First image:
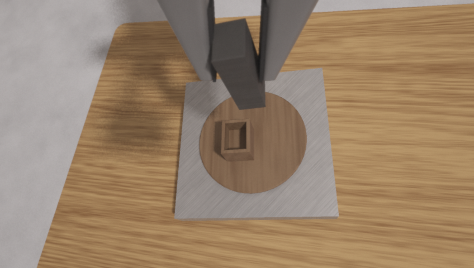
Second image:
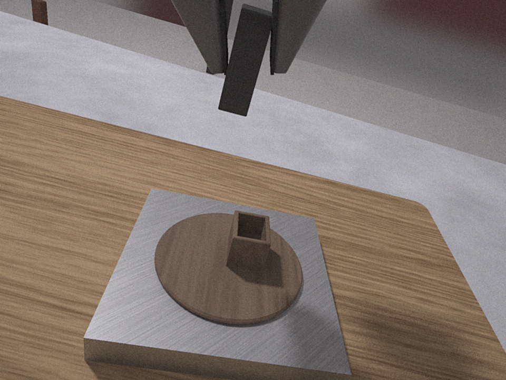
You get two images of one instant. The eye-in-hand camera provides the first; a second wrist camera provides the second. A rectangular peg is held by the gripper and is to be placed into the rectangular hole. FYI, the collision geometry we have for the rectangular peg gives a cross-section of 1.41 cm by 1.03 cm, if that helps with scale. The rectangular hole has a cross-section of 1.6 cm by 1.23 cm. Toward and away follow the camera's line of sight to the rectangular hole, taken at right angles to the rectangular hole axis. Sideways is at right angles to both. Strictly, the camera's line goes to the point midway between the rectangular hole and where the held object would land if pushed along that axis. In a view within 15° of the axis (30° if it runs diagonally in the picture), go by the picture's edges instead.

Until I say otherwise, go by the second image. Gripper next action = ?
Tilt the rectangular peg's top 3° left, pivoting on its tip. Shift the rectangular peg 1.83 cm right and 0.12 cm toward the camera. Then slide it straight in.
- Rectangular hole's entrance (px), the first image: (235,135)
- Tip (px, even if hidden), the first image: (252,93)
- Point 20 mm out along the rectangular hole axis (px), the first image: (226,120)
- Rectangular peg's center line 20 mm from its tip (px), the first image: (239,63)
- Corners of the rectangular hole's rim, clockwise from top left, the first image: (224,123), (246,121), (246,148), (224,149)
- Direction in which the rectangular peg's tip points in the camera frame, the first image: [0.26, 0.37, 0.89]
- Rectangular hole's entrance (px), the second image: (252,226)
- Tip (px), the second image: (233,106)
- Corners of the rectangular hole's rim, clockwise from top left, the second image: (239,212), (265,217), (266,240), (237,235)
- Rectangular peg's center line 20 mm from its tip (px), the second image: (247,50)
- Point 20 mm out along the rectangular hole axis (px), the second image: (262,187)
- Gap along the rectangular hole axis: 4.95 cm
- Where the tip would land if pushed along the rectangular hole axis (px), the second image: (211,214)
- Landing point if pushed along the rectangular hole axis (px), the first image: (267,138)
